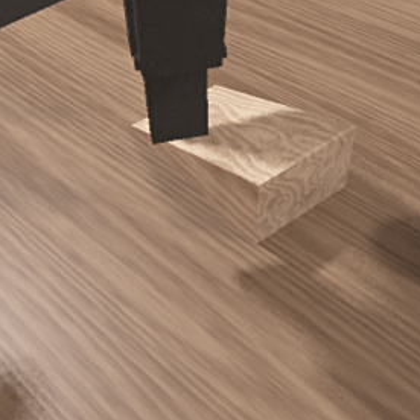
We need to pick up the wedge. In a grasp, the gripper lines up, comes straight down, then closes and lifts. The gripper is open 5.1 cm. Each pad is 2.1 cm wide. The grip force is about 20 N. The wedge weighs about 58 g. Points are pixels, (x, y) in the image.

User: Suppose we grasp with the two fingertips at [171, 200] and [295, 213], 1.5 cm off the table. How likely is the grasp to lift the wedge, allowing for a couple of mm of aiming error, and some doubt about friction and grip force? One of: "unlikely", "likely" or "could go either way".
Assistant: unlikely
